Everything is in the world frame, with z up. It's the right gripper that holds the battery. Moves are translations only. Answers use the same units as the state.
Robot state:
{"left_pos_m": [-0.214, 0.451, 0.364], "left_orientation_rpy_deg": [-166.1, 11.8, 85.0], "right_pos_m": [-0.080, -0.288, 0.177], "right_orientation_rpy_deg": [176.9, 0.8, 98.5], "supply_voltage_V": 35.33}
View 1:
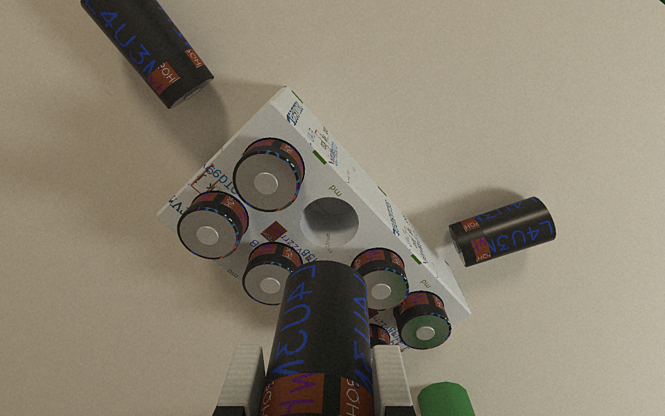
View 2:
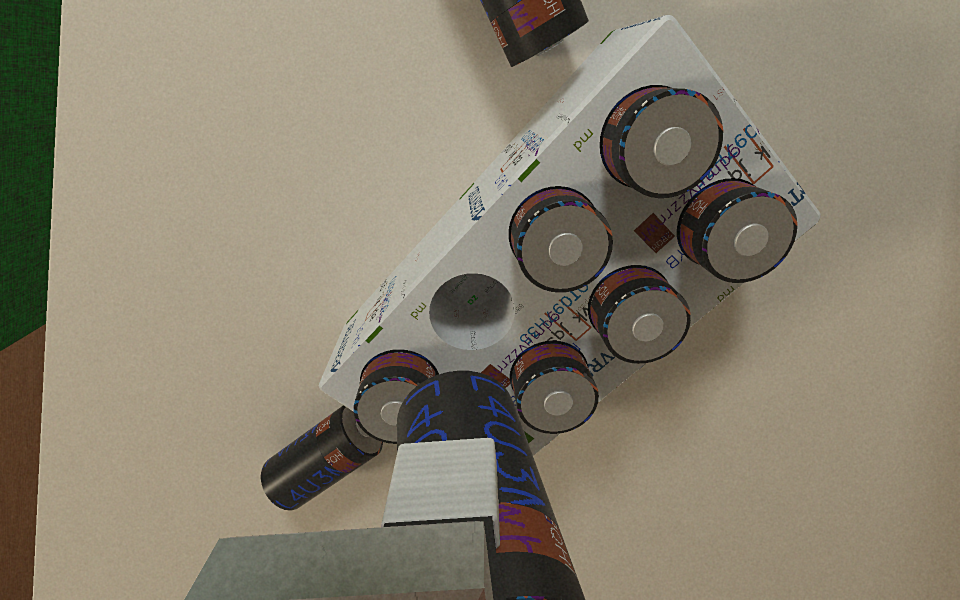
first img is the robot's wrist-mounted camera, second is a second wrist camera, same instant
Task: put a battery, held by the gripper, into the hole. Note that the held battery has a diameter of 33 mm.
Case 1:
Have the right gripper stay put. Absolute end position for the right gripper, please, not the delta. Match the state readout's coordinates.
[-0.080, -0.288, 0.177]

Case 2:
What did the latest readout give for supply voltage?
35.33 V

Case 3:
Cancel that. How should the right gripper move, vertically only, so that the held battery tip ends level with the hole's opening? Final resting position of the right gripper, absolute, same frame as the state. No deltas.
[-0.080, -0.288, 0.113]
